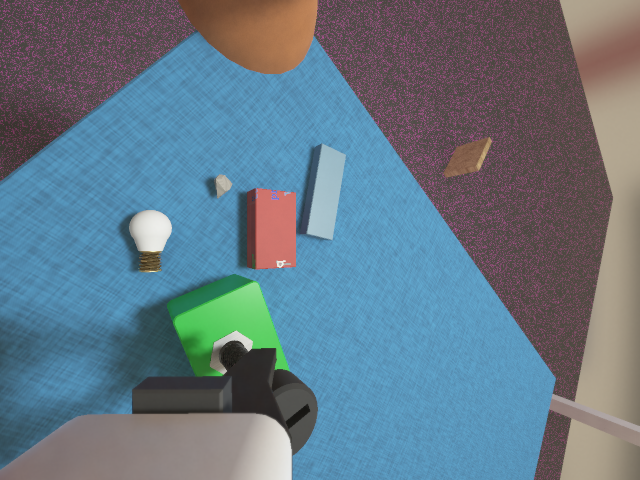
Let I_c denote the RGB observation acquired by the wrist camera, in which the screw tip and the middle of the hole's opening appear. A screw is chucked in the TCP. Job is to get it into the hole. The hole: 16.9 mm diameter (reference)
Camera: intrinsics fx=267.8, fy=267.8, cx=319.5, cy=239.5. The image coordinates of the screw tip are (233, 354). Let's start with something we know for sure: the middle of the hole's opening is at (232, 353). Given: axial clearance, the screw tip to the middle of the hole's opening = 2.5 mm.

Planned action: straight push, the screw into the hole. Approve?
Yes. It's lined up and straight, so push it straight in.
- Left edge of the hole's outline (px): (218, 356)
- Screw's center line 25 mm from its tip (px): (245, 370)
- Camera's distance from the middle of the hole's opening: 19.8 cm
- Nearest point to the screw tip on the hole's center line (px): (233, 354)
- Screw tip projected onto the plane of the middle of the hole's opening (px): (232, 353)
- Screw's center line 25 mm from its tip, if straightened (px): (245, 370)
